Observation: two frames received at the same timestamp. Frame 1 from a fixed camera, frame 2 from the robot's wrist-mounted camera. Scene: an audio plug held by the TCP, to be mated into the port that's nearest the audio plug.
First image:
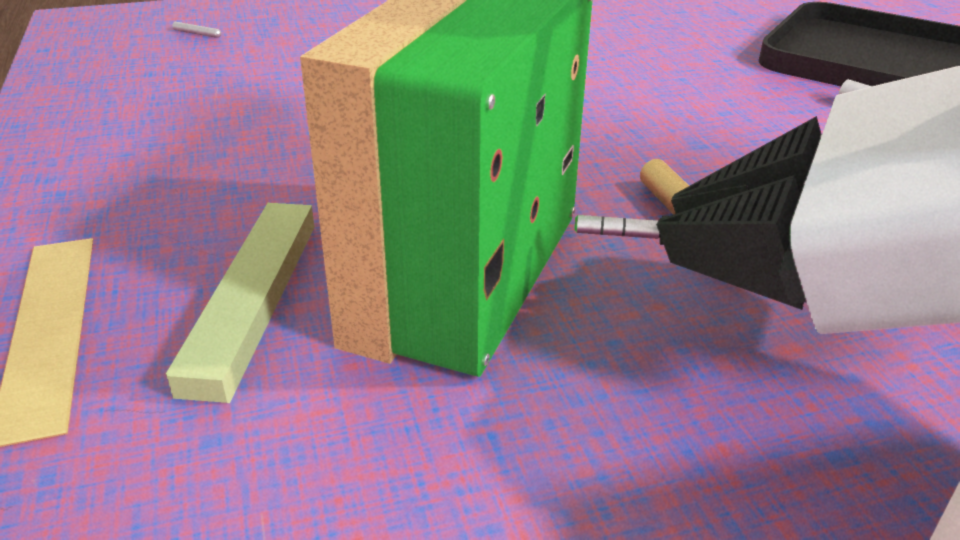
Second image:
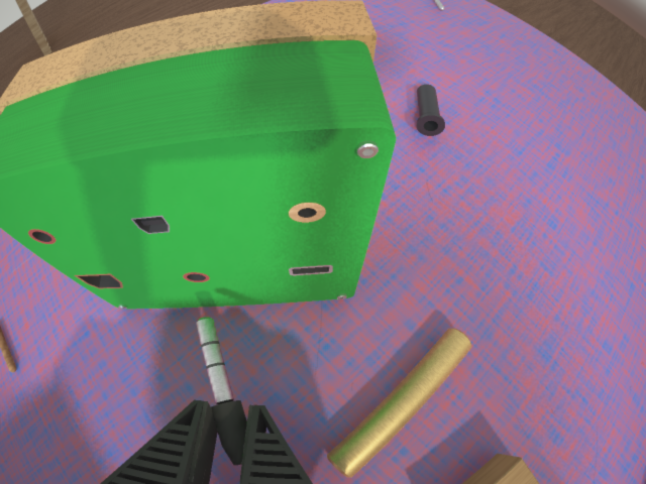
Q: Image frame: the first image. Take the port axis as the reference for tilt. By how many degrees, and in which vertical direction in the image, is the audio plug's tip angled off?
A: 8° down

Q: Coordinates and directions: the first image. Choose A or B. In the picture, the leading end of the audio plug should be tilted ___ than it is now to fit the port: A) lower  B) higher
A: B

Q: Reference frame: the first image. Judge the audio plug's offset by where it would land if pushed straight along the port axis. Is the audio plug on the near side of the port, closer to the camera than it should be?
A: No

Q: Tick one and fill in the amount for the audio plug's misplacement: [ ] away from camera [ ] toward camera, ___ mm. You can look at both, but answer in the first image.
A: Away from camera, 4 mm

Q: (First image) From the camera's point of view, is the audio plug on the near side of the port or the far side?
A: The far side.

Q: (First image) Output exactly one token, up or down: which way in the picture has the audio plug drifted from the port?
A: down

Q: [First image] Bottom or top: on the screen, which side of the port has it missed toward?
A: bottom

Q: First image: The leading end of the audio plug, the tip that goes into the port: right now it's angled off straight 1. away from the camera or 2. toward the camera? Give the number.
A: 2

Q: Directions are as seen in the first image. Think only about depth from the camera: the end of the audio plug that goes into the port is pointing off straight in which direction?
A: Toward the camera

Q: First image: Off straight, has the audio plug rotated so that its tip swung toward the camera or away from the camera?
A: Toward the camera
